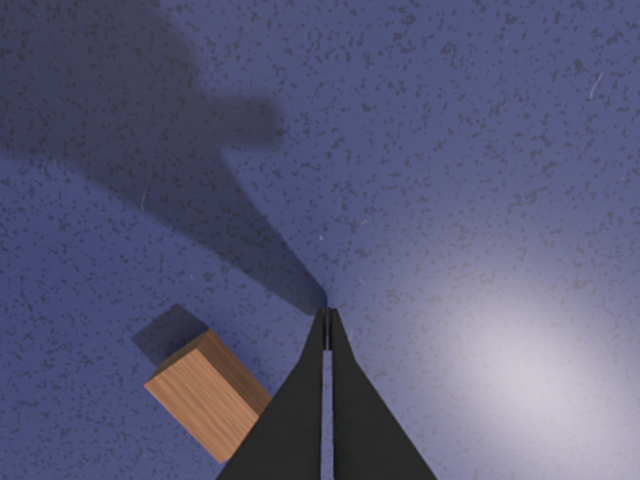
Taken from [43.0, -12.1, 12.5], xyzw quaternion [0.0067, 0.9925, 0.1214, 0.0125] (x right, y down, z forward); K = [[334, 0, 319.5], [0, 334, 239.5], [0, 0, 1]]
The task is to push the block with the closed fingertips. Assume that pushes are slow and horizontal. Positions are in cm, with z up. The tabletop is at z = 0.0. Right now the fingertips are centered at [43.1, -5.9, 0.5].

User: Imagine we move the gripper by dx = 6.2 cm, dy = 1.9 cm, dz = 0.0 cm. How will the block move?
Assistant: It slides, and turns counterclockwise by about 45° (seen from above).

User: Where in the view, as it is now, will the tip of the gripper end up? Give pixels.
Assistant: [177, 360]

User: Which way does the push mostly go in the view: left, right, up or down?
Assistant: left

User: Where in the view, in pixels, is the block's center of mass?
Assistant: [215, 395]

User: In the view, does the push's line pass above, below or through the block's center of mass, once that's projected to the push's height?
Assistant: Above it
